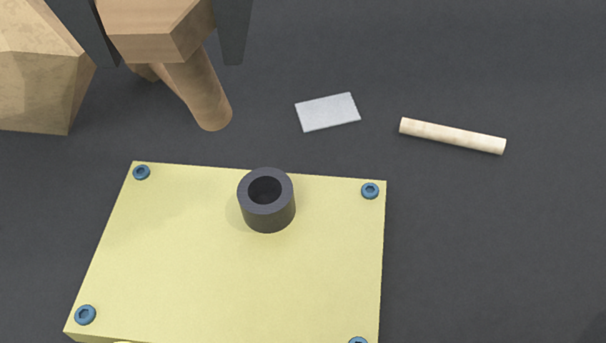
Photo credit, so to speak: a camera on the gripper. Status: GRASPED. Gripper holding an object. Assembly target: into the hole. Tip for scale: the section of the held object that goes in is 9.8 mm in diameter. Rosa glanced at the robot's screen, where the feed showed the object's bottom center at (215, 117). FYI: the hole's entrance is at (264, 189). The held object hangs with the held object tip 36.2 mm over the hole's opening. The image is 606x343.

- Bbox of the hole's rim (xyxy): [247, 175, 282, 204]
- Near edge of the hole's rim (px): (268, 204)
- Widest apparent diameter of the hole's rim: 35 px
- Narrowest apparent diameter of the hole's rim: 29 px
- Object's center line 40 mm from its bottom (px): (159, 10)
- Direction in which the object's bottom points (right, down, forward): [0.12, 0.43, 0.89]
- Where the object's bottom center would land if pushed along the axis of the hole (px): (237, 191)

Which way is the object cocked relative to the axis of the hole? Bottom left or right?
Right

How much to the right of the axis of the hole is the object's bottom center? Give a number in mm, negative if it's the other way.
-8.7

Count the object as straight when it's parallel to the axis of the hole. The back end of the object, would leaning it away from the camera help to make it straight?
Yes

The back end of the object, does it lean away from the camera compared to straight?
No
